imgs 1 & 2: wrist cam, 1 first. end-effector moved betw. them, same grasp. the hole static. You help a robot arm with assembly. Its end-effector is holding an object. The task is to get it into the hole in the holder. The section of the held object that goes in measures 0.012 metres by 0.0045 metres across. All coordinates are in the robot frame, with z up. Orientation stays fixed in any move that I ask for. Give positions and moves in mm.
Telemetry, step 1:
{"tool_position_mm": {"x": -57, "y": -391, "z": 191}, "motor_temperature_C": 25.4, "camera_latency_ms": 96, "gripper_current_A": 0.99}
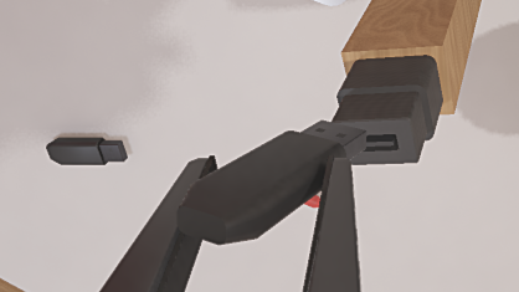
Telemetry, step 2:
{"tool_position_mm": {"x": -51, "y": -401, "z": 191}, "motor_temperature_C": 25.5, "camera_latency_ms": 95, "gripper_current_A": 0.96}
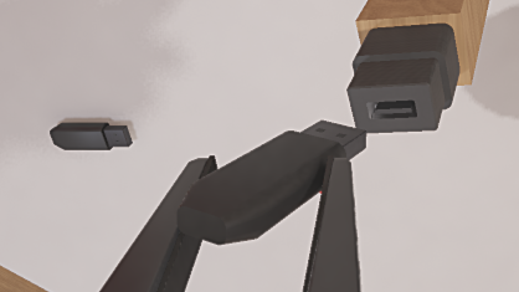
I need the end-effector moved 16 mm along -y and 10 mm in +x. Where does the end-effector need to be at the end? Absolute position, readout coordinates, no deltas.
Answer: {"x": -41, "y": -417, "z": 191}
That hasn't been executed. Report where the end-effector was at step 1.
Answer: {"x": -57, "y": -391, "z": 191}
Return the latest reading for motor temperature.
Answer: 25.5 C
